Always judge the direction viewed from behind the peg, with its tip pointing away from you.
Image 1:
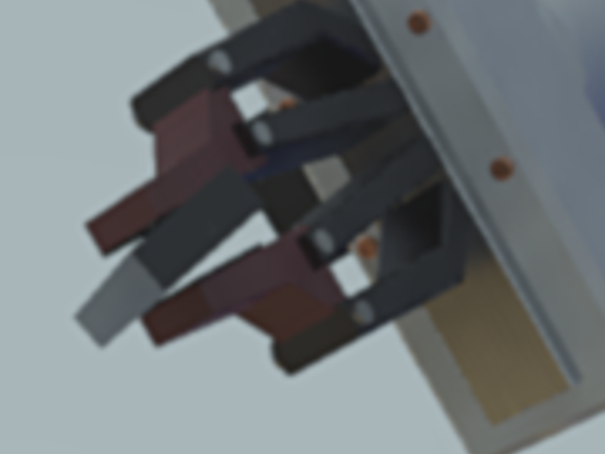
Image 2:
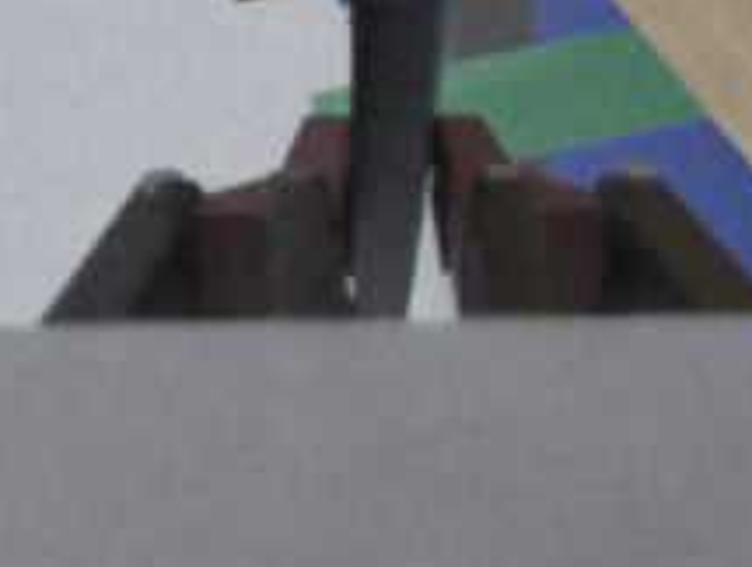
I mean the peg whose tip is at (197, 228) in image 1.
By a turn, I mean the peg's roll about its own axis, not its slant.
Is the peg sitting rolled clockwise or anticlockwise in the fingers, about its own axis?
Clockwise

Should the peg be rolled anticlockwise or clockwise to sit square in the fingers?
Anticlockwise
